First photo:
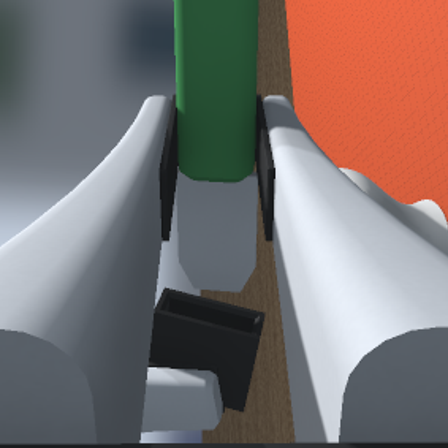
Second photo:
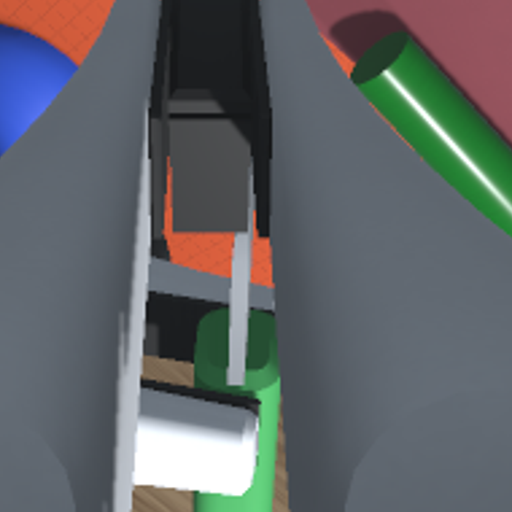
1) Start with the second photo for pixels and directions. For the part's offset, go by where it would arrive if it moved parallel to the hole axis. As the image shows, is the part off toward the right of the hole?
Yes
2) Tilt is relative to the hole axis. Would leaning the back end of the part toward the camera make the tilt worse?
Yes
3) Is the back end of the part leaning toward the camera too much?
Yes
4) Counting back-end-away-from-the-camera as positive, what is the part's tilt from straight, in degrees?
-8 degrees
